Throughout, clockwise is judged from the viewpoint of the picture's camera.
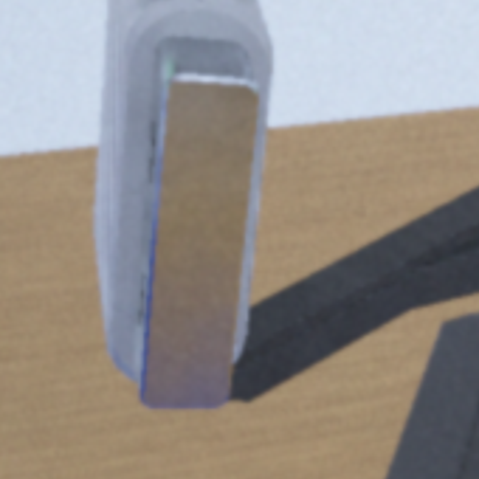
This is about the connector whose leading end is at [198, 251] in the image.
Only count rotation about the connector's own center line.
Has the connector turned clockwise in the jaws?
yes
